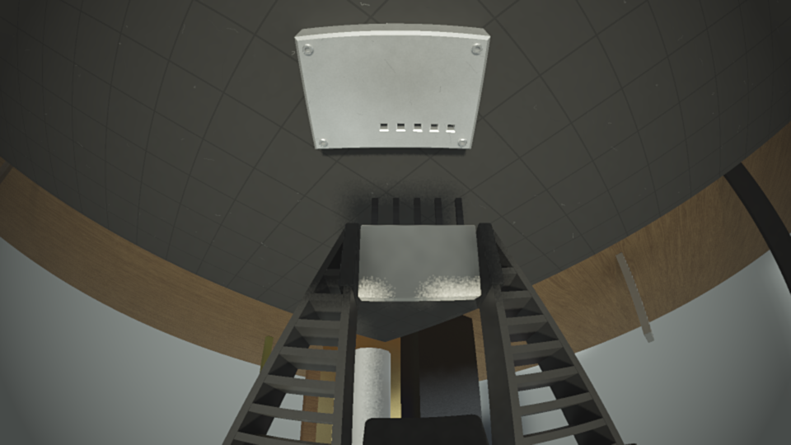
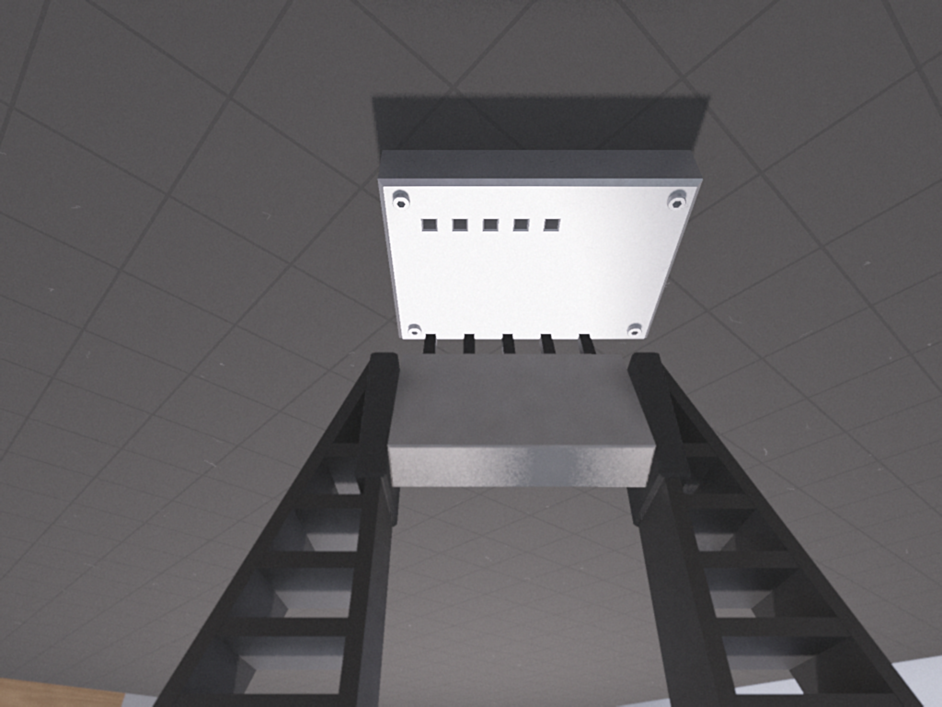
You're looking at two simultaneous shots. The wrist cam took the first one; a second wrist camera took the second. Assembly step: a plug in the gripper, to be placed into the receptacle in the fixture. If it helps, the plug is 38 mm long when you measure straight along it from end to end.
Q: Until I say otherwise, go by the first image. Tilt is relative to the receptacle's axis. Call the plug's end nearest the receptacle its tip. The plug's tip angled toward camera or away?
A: toward

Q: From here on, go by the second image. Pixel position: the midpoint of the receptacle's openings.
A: (490,225)

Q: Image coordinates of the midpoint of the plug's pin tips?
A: (507,338)

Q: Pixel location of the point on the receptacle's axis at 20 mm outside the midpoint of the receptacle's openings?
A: (492,278)

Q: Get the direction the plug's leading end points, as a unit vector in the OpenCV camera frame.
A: [0.00, -0.55, 0.83]

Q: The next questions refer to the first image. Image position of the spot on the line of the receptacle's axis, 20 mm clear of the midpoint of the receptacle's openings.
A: (420,152)

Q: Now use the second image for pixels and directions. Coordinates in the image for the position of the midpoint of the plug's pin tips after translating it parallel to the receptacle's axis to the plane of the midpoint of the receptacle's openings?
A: (500,210)

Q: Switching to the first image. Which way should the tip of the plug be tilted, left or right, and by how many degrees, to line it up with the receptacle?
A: Left, 2 degrees

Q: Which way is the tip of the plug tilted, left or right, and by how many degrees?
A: Right, 2 degrees

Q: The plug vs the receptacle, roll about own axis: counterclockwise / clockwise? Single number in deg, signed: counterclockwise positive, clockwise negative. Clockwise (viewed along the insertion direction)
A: 0

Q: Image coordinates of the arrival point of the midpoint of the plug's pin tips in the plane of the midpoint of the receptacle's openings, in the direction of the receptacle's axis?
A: (412,135)

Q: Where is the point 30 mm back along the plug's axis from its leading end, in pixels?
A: (419,276)

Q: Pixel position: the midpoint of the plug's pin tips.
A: (416,199)

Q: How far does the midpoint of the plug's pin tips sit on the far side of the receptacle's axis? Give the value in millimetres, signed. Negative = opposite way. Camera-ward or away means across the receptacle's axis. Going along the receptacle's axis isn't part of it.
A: 4.4

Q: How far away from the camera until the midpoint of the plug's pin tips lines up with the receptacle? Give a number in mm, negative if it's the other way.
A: -4.4

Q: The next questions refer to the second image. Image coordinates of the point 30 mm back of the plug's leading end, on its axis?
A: (516,433)

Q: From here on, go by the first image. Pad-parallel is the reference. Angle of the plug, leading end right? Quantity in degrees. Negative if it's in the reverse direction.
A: 0

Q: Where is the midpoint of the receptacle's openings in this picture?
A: (417,127)

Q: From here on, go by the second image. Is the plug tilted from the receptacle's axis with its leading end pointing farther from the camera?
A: Yes
